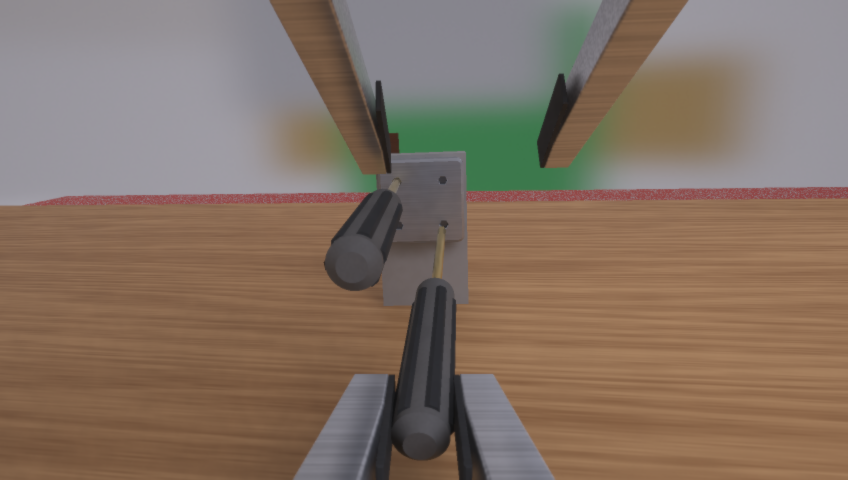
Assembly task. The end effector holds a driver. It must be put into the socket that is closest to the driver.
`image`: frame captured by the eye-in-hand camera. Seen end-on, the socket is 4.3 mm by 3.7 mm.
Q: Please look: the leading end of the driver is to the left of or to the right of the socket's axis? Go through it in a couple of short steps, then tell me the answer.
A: Tip at (441, 229), socket at (443, 224)
Gap along the axis ≈ 9.8 mm
Pushed straight in, it lands at (441, 225)
Its miss has a component of 2.2 px left
Scale that way ≈ 2.03 px/mm
Offset = 2.2 / 2.03 = 1.1 mm
Answer: Left
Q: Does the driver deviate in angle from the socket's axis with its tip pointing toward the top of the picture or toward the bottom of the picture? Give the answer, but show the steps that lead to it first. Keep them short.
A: Tip at (441, 229)
50 mm back along its center line: (437, 272)
If it were straight, that would be at (443, 259)
The difference has a component of 13.4 px toward the bottom of the picture
At about 2.49 px/mm, that's 13.4 / 2.49 = 5.4 mm
Its rear end leans asin(5.4 / 50) = 6° that way, so its tip points toward the top of the picture
Answer: Up
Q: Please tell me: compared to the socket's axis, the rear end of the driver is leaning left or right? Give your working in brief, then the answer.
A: Tip at (441, 229)
50 mm back along its center line: (437, 272)
If it were straight, that would be at (443, 259)
The difference has a component of 5.6 px left
At about 2.61 px/mm, that's 5.6 / 2.61 = 2.1 mm
Its rear end leans asin(2.1 / 50) = 2° that way, so its tip points right
Answer: Left
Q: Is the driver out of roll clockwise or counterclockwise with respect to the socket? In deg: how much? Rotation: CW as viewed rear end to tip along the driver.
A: Can't tell exactly from this view: somewhere between 17° clockwise and 14° counterclockwise. I'd look again from closer, or from another side.
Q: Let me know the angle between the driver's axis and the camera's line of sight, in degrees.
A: 19
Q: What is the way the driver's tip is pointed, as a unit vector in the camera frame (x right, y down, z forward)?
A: [0.07, -0.35, 0.94]
